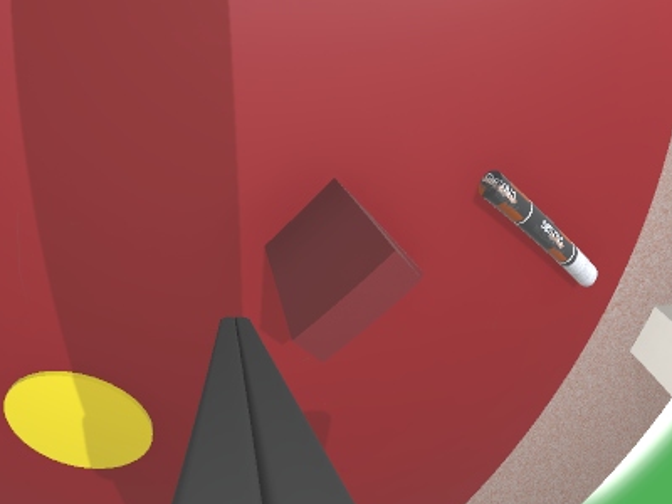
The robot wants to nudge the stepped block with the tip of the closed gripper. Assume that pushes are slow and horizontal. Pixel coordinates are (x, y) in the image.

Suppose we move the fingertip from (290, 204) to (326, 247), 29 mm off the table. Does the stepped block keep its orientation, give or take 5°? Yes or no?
Yes
